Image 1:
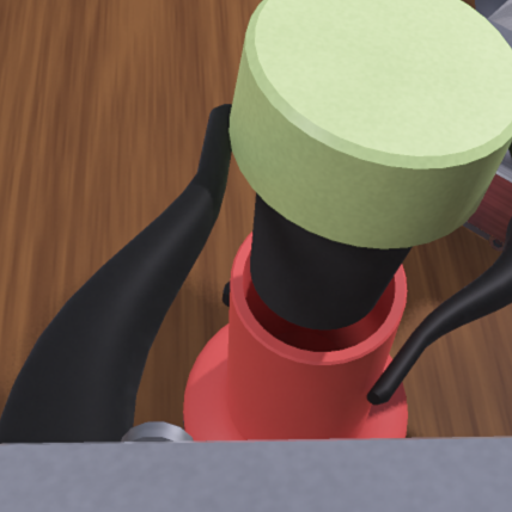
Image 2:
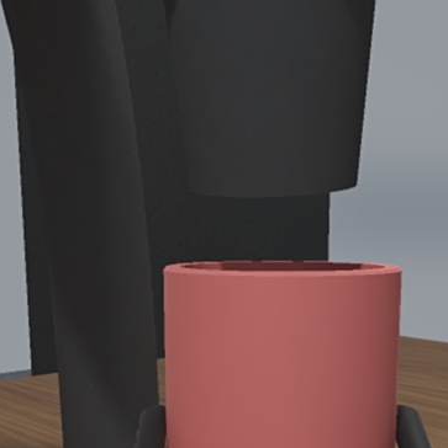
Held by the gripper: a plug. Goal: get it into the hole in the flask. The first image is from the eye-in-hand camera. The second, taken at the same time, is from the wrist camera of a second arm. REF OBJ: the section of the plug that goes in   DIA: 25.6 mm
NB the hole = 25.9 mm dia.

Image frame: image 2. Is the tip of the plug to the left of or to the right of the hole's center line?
Left

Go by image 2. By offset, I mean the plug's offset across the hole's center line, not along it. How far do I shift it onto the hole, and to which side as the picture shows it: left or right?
1.2 mm to the right

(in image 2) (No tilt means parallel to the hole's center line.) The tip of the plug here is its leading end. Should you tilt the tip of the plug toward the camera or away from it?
toward

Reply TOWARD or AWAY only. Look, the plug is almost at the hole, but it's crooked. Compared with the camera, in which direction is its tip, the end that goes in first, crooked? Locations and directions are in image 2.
AWAY

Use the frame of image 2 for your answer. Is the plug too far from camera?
Yes

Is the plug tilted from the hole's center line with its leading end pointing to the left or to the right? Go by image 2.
Right

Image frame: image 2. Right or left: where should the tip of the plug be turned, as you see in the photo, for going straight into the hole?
left
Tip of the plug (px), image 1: (316, 270)
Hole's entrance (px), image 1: (319, 280)
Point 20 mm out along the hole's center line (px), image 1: (331, 215)
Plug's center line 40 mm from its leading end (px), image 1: (377, 91)
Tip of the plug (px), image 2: (273, 186)
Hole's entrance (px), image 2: (282, 266)
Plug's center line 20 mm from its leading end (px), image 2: (269, 16)
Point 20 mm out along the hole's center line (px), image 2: (283, 99)
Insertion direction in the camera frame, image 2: [0.00, 0.97, 0.23]
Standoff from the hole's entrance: 9.9 mm
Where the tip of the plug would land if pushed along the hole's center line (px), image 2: (272, 264)
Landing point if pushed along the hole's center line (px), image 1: (311, 300)

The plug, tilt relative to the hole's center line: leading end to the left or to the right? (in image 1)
Left

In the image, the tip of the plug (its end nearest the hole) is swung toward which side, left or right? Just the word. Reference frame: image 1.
left
